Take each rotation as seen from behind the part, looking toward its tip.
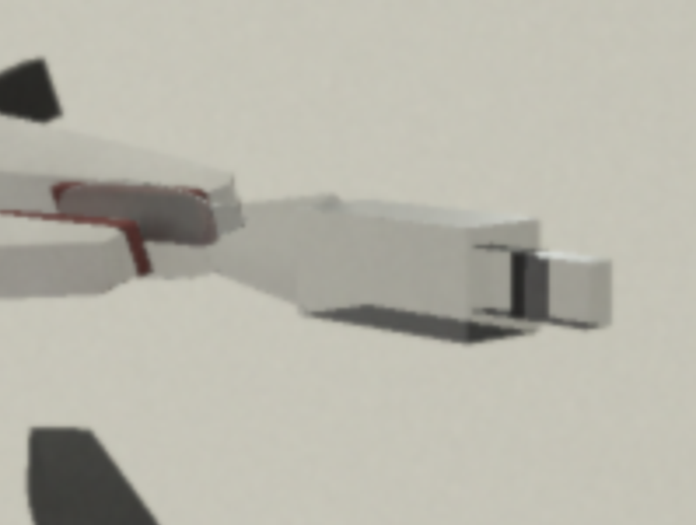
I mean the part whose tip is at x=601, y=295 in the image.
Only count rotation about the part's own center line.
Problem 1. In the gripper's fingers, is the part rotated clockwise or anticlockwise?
anticlockwise
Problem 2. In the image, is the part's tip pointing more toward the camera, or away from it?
toward
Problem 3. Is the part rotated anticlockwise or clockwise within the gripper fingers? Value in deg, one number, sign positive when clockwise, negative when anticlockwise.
-18
